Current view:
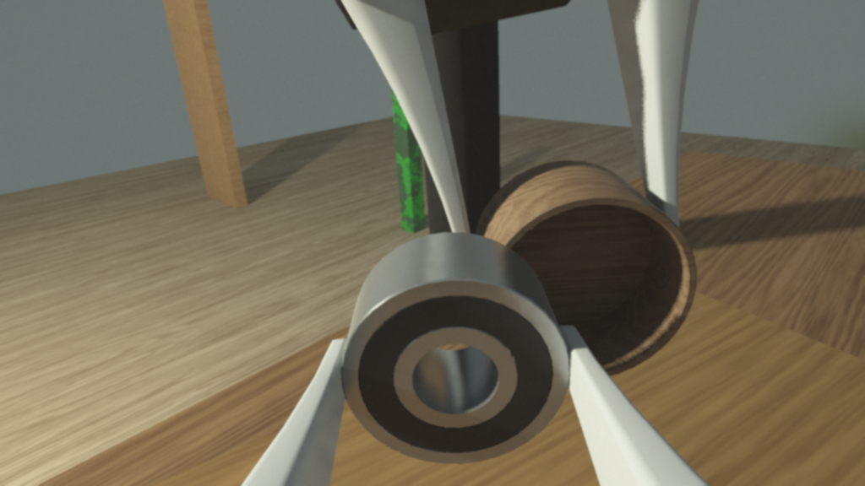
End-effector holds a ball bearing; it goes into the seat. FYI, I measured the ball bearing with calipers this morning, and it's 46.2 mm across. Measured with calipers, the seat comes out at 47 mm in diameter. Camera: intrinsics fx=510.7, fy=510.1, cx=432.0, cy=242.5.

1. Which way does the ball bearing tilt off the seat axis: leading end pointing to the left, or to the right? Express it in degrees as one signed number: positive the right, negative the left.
0
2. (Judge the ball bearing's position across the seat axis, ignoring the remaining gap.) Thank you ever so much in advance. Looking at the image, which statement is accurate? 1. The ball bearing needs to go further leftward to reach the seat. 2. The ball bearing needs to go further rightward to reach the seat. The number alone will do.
2
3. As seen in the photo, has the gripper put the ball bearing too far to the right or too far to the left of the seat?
It has put it too far to the left.
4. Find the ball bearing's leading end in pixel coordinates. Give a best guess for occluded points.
(451, 320)
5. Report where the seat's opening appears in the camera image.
(589, 296)
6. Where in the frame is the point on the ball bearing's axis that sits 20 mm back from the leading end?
(455, 372)
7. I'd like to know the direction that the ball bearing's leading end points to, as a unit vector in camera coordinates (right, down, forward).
[0.00, -0.40, 0.92]
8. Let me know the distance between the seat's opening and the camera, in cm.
13.0 cm
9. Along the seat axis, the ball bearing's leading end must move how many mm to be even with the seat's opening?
2.9 mm
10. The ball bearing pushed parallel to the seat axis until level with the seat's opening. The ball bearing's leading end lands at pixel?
(451, 313)
